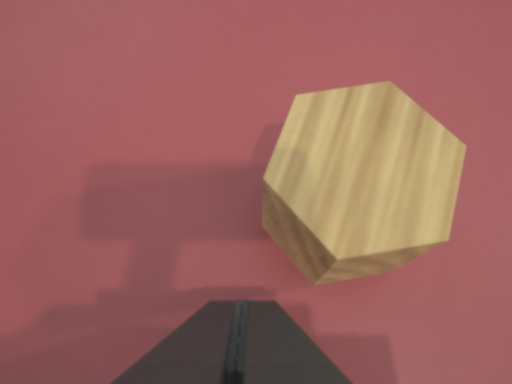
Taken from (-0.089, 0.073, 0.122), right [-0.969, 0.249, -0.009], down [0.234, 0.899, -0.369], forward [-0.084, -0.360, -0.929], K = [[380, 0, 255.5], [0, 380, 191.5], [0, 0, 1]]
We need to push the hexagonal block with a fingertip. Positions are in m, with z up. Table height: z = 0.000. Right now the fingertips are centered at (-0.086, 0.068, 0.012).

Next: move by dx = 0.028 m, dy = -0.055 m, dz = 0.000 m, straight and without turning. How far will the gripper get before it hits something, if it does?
All the way
